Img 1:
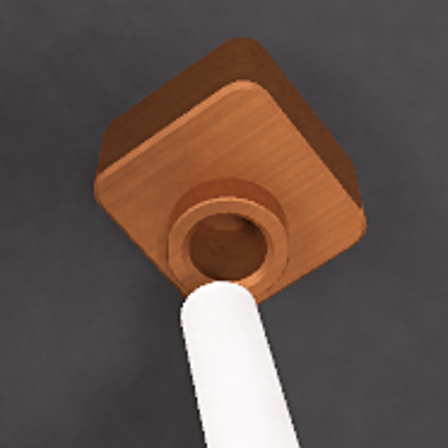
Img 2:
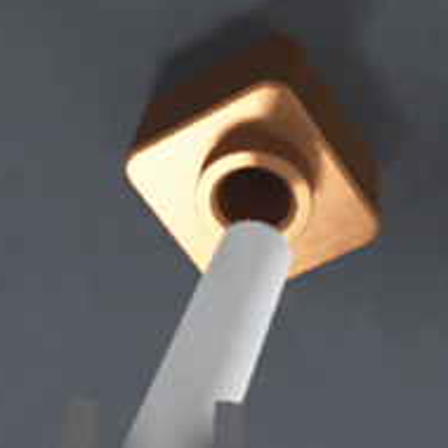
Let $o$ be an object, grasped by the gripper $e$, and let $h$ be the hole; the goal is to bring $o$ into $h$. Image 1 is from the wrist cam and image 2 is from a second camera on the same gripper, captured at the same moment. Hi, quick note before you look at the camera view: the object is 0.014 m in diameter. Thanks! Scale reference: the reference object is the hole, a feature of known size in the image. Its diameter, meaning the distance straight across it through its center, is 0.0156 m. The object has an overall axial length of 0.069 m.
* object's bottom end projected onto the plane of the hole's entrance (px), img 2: (262, 199)
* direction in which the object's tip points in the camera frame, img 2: [0.26, -0.46, 0.85]
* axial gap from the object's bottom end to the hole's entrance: 1.86 cm
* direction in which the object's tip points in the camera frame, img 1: [-0.23, -0.50, 0.83]
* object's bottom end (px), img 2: (254, 252)
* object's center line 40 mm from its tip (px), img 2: (196, 395)
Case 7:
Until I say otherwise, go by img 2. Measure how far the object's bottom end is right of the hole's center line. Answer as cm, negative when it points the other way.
0.18
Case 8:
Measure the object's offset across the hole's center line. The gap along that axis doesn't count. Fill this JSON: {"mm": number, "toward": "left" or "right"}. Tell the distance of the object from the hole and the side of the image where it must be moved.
{"mm": 1.8, "toward": "left"}
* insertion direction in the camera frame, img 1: [-0.10, -0.50, 0.86]
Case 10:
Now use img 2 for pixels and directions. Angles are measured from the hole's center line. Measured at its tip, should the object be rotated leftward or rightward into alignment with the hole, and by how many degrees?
Leftward, 8°
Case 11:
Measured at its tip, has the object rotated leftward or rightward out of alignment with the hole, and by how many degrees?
Rightward, 8°
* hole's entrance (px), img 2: (253, 203)
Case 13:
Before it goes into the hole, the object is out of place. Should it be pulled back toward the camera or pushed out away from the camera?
Pushed out
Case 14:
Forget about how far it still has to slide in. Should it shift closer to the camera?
No
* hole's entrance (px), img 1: (228, 252)
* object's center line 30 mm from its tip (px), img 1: (246, 421)
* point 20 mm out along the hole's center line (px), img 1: (229, 312)
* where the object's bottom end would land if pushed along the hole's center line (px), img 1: (218, 258)
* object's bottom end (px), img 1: (218, 313)
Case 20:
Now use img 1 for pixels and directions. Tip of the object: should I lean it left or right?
Right.
